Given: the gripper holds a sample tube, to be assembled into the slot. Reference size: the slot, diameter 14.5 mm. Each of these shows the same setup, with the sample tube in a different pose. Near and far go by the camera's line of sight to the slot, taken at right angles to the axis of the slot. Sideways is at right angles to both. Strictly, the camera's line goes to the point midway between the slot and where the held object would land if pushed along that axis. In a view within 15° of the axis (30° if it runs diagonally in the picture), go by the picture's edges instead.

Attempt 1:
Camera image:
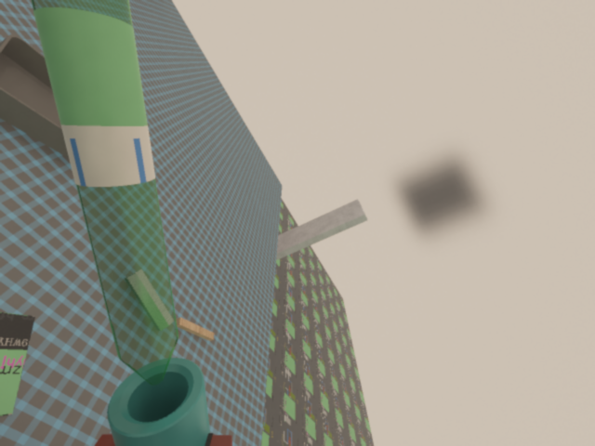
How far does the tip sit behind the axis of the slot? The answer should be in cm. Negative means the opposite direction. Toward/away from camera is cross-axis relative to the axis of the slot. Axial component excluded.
0.0

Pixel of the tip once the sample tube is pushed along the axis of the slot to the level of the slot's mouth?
(158, 390)

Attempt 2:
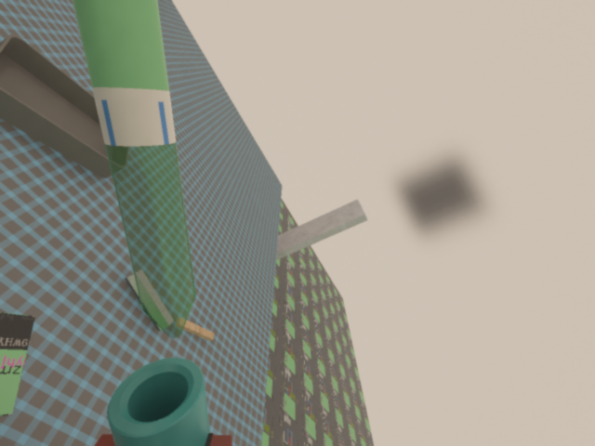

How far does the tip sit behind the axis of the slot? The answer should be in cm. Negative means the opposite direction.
0.7

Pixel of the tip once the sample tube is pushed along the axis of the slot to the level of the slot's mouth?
(179, 362)

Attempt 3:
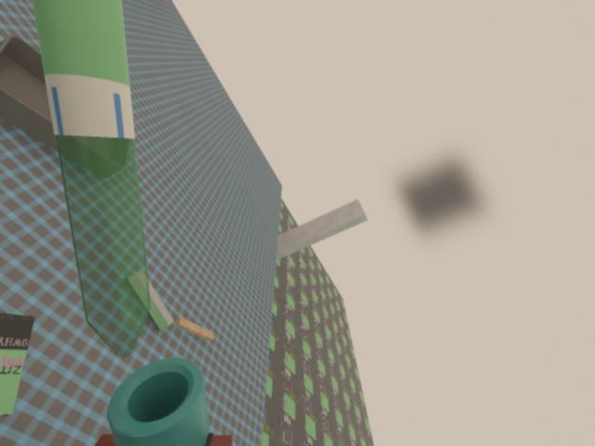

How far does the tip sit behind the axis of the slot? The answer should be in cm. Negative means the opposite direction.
0.5

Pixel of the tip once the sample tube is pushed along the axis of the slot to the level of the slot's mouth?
(133, 387)

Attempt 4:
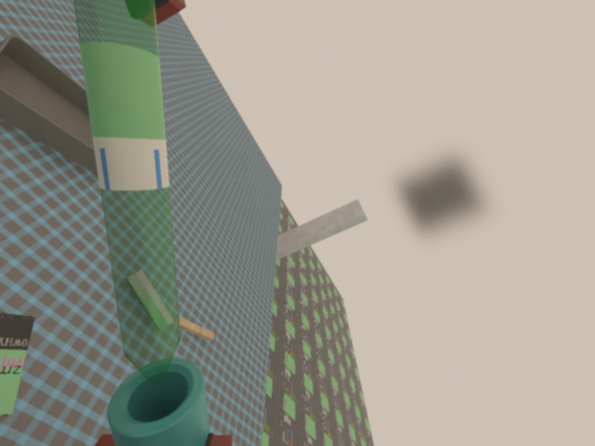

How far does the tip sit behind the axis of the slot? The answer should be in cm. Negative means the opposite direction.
0.2

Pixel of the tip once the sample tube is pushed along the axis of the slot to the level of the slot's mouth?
(157, 383)

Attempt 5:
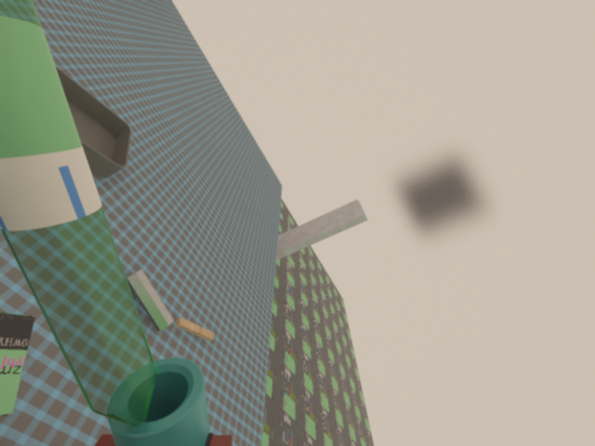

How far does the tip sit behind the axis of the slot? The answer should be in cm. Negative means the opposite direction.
-0.6

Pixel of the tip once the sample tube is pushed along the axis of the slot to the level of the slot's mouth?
(139, 420)
